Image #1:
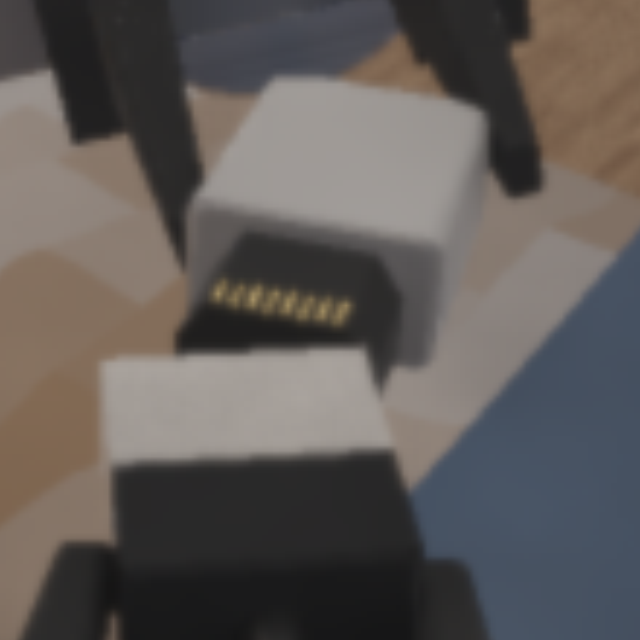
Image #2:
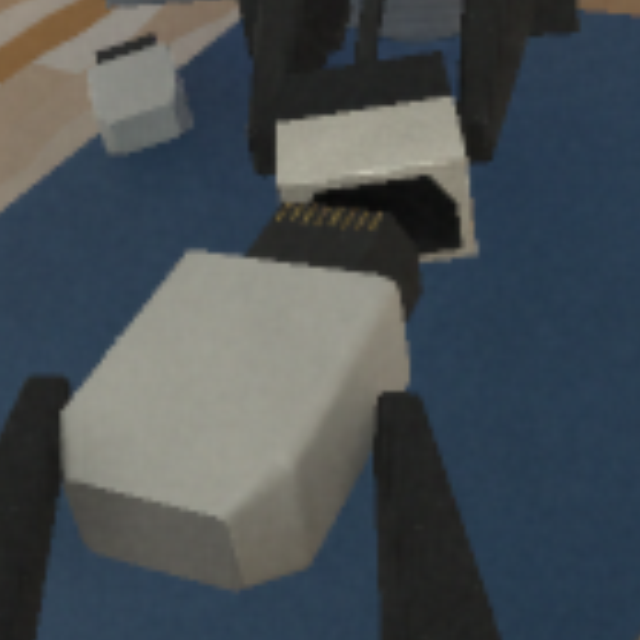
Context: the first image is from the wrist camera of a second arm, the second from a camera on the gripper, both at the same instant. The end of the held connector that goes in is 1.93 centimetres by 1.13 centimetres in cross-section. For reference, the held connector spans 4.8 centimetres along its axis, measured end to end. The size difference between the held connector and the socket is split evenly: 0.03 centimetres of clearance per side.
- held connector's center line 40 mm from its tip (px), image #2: [190, 479]
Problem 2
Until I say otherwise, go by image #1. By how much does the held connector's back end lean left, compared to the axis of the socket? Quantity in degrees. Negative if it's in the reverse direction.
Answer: -24
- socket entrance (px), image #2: [378, 222]
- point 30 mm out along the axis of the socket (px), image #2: [395, 386]
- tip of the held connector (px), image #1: [271, 365]
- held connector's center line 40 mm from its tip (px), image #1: [370, 163]
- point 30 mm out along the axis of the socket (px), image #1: [196, 244]
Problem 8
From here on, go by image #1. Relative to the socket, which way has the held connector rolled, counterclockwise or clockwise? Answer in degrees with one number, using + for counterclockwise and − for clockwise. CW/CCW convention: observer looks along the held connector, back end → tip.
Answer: 0
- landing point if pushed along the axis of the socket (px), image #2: [340, 216]
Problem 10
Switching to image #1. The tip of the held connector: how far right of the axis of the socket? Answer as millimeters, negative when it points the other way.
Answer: 5
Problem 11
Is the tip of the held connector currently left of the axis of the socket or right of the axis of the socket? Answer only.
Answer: right
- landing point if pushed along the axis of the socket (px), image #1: [279, 402]
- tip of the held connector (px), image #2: [342, 244]
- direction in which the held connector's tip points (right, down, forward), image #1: [-0.30, 0.42, -0.86]
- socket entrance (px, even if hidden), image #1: [230, 419]
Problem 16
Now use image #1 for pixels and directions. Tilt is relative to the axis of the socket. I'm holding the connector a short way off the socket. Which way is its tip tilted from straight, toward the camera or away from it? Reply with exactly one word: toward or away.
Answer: toward
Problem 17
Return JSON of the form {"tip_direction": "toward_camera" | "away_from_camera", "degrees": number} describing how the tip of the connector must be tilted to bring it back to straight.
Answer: {"tip_direction": "away_from_camera", "degrees": 4}
